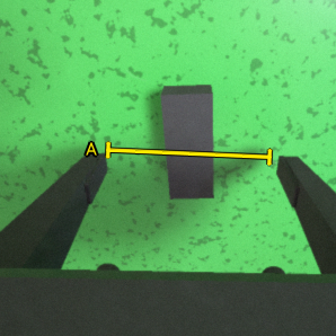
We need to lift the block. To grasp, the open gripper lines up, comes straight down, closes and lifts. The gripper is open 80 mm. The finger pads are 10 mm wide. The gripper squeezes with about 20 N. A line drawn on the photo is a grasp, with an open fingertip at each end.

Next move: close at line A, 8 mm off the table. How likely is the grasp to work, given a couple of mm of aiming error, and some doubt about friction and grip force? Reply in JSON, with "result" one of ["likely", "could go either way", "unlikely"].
{"result": "likely"}
